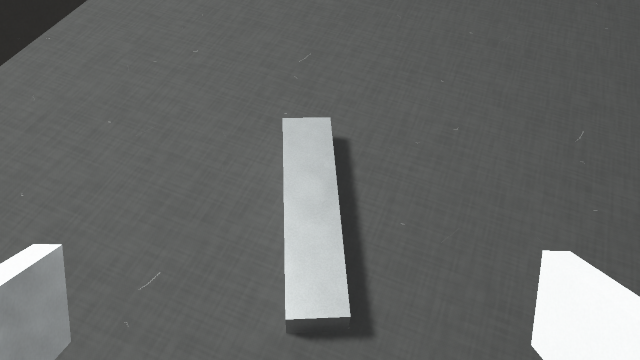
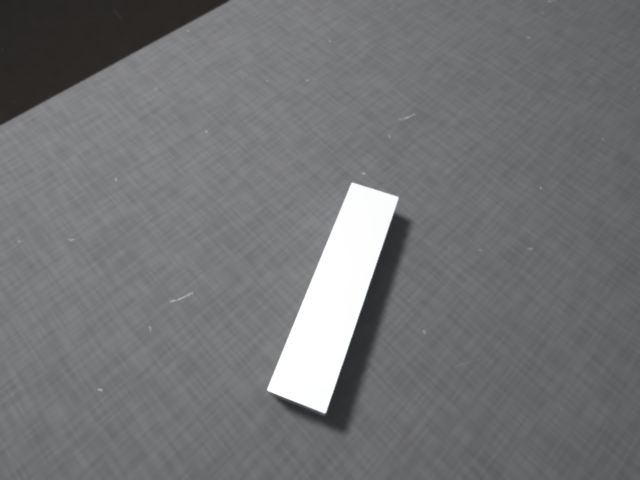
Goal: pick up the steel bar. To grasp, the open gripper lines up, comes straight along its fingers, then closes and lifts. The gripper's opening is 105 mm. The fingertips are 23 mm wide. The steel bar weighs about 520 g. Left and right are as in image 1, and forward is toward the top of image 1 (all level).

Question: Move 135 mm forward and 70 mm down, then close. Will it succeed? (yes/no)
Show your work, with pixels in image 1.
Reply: Open fingertips: [206, 106] and [410, 110]
Their height above the table: 56 mm
Way in: clear.
Between the pads: nothing. They close 39 mm to the side of it.
Answer: no

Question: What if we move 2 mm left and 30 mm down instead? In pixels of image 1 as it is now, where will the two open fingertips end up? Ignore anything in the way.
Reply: [103, 340] and [487, 343]
